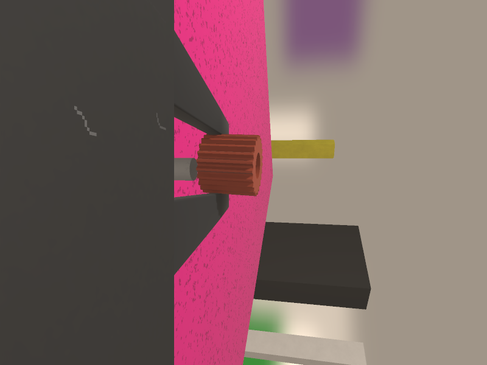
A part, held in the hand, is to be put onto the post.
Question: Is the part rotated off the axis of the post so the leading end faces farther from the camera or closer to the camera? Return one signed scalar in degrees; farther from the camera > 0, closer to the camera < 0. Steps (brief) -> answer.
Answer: If it were straight, the part would be seen about 72° from end-on
It's seen about 71° from end-on
Its rear end leans 72 - 71 = 1° closer to the camera, so its leading end points farther from the camera
Final answer: 1
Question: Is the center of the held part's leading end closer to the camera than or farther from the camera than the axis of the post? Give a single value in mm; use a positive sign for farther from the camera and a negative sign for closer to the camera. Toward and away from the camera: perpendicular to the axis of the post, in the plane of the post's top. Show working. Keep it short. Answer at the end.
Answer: Leading end at x=206, y=163, post at x=193, y=169
Gap along the axis ≈ 6.6 mm
Pushed straight on, it lands at x=192, y=163
Its miss has a component of 1.2 px closer to the camera
Scale that way ≈ 0.81 px/mm
Offset = 1.2 / 0.81 = 1.5 mm
Final answer: -1.5
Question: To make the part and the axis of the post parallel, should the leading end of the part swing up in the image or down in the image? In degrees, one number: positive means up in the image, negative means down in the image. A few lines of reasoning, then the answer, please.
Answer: Leading end at x=206, y=163
20 mm back along its center line: x=251, y=165
If it were straight, that would be at x=251, y=163
The difference has a component of 1.9 px down in the image
At about 2.34 px/mm, that's 1.9 / 2.34 = 0.8 mm
Its rear end leans asin(0.8 / 20) = 2° that way, so its leading end points up in the image
Final answer: -2
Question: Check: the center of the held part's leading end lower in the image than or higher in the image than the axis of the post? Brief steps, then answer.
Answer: Leading end at x=206, y=163, post at x=193, y=169
Gap along the axis ≈ 6.6 mm
Pushed straight on, it lands at x=192, y=163
Its miss has a component of 5.8 px up in the image
Scale that way ≈ 2.23 px/mm
Offset = 5.8 / 2.23 = 2.6 mm
Final answer: higher
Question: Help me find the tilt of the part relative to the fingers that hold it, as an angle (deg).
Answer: 89
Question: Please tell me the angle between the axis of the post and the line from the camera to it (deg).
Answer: 69
